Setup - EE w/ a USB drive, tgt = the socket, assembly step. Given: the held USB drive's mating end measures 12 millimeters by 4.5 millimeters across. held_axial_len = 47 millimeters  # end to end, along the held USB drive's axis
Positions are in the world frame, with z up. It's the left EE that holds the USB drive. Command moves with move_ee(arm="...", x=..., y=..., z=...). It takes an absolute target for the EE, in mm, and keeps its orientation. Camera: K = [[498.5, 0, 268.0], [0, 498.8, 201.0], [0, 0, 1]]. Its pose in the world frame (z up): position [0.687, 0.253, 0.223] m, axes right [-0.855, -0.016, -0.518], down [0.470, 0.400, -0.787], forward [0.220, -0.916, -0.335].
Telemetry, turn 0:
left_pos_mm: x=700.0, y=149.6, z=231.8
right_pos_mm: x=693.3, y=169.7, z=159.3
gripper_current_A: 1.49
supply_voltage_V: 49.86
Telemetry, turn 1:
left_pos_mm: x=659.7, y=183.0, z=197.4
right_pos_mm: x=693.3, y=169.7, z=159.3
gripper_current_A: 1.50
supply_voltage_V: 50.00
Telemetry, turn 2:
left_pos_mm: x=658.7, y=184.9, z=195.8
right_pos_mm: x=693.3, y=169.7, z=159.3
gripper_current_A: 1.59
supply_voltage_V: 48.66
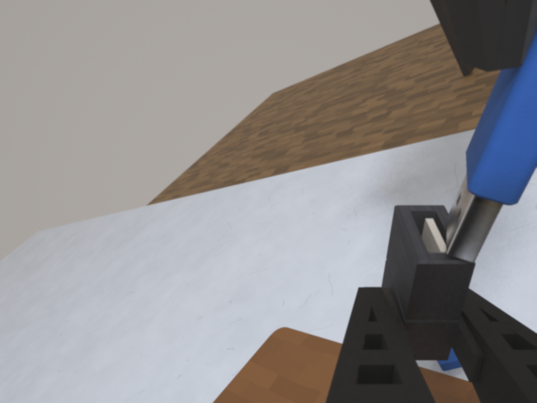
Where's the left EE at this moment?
x=658.7, y=184.9, z=195.8
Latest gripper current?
1.59 A
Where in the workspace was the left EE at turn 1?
x=659.7, y=183.0, z=197.4
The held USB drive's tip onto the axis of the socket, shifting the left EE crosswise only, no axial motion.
move_ee(arm="left", x=661.5, y=181.6, z=198.1)
